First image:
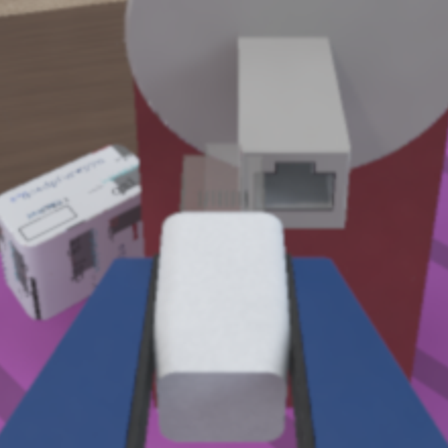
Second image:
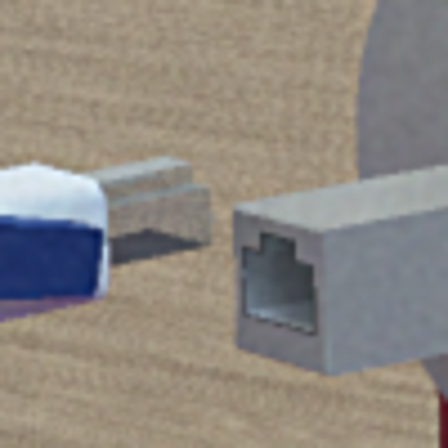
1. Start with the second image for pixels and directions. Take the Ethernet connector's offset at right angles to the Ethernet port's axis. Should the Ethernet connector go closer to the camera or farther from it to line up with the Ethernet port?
Closer
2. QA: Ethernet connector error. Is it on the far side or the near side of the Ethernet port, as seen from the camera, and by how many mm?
Far side, 9 mm
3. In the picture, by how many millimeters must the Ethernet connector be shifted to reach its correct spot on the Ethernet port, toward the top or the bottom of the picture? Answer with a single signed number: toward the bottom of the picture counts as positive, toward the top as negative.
+11 mm
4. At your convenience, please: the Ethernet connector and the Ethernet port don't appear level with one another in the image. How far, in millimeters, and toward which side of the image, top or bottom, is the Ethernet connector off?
Toward the top, 11 mm
